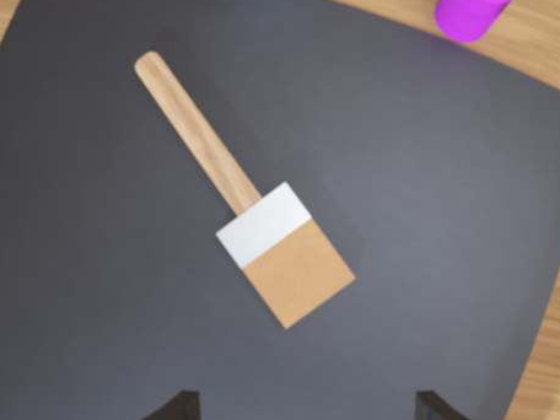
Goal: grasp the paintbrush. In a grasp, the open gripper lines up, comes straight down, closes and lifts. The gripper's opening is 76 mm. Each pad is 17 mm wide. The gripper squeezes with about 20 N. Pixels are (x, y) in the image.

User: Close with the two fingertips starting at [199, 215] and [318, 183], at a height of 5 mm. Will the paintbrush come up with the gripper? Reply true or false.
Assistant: true
